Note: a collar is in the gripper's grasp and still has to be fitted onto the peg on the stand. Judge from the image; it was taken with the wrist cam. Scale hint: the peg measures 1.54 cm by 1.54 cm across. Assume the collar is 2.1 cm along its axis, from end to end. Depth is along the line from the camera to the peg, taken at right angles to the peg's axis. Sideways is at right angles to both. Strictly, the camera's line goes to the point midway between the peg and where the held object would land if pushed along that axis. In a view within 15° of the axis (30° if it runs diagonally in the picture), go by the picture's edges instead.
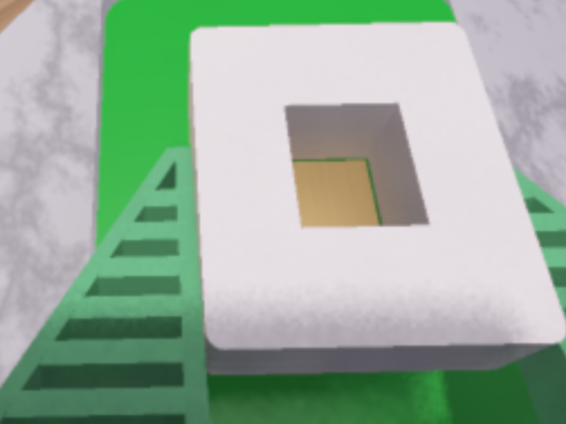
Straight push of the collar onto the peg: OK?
Yes. It's lined up and straight, so push it straight on.
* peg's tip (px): (326, 210)
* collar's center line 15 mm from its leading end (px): (344, 177)
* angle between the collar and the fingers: 73°
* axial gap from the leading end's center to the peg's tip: 0 mm
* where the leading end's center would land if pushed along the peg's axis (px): (326, 211)
